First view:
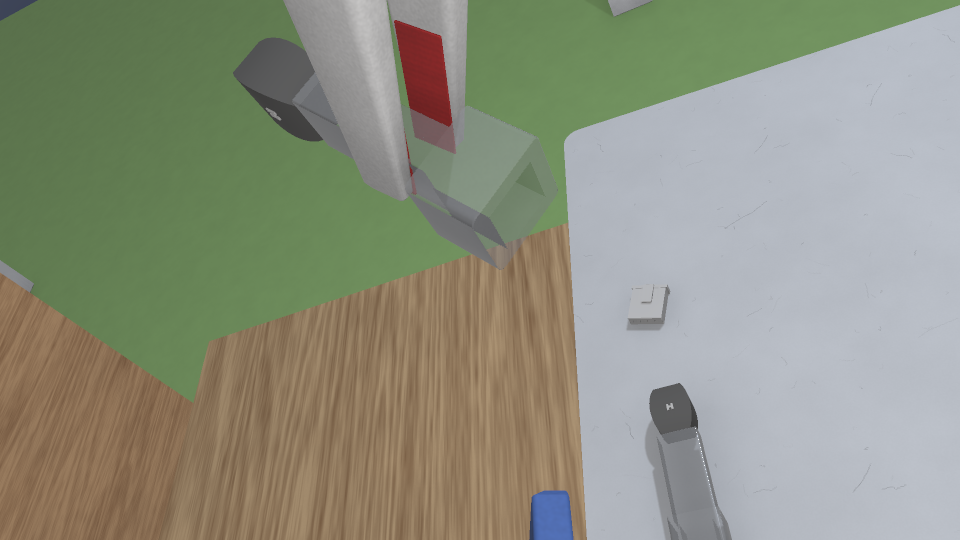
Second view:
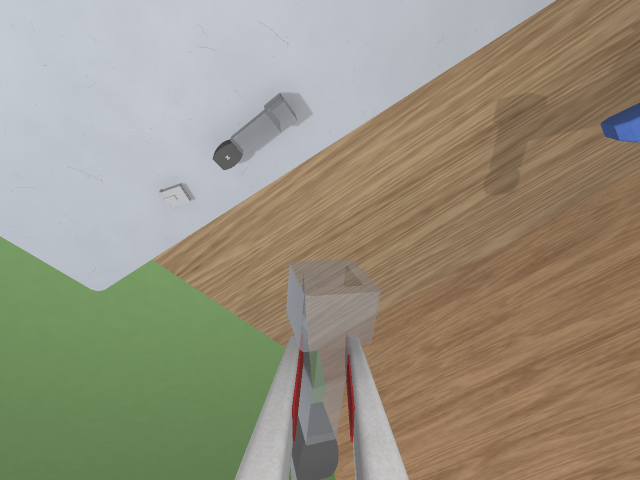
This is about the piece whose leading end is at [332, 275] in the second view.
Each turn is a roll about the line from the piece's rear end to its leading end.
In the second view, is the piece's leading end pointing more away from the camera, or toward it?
Toward
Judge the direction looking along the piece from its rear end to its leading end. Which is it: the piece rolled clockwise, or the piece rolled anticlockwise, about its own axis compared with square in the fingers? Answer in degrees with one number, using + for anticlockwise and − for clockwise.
-18
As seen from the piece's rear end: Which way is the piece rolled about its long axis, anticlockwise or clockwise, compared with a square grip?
Clockwise
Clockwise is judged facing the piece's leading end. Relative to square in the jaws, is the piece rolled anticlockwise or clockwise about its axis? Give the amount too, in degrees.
18° anticlockwise
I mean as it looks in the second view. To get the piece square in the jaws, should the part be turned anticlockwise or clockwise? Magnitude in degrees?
18° clockwise
